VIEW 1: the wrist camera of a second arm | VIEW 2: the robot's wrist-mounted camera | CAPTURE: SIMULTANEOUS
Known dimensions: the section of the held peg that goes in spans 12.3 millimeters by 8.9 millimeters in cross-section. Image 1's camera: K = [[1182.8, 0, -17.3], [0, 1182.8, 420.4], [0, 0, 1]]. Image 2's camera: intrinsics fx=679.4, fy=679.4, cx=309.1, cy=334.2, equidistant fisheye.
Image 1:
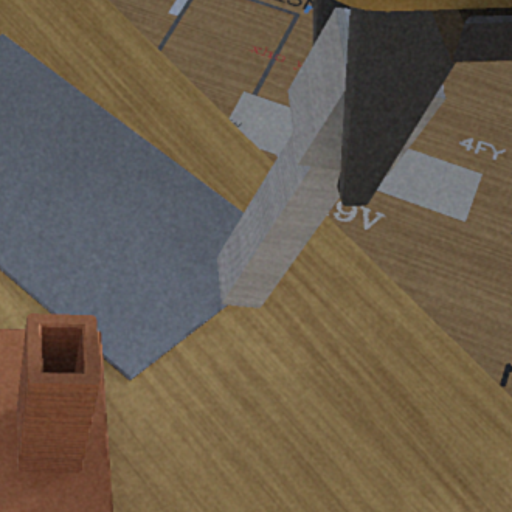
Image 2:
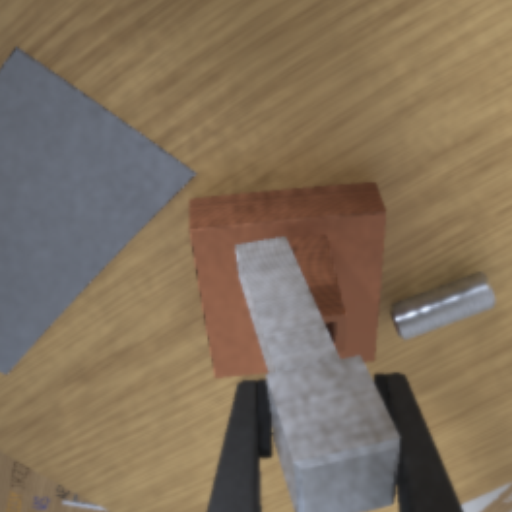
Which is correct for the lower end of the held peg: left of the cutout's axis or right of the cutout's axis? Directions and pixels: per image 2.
left
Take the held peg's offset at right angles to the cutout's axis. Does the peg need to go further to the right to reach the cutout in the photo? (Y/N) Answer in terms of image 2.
Y
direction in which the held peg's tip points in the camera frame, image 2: [-0.25, -0.61, 0.76]
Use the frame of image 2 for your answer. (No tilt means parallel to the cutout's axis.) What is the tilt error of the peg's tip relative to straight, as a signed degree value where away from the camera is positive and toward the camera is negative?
+7°
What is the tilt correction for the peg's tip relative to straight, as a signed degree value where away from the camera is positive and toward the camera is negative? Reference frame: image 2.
-7°
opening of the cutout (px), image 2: [313, 336]
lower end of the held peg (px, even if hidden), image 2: [261, 255]
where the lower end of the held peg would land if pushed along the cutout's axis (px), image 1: [230, 305]
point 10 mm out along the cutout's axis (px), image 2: [318, 362]
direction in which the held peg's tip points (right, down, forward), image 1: [-0.16, 0.43, 0.89]
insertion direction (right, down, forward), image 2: [-0.13, -0.72, 0.69]
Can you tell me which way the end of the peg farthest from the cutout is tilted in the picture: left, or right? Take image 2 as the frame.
Right
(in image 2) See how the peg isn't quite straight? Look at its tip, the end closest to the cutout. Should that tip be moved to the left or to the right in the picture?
Right
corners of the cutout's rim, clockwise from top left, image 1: [41, 325], [82, 326], [85, 372], [42, 371]
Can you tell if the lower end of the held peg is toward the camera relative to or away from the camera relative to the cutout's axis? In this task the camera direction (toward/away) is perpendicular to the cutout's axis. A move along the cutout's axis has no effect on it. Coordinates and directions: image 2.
toward
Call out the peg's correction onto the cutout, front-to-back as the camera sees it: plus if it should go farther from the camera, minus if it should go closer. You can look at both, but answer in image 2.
+39.6 mm
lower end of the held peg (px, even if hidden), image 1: [237, 283]
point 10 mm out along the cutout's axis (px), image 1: [67, 320]
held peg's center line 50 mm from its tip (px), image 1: [333, 138]
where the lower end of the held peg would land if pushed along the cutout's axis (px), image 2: [259, 236]
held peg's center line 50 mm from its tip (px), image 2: [313, 393]
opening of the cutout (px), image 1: [63, 348]
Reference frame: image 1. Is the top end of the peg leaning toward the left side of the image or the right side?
Right side
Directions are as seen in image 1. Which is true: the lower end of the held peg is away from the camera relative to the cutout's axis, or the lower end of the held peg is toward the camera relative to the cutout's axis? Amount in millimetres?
away, 23.1 mm
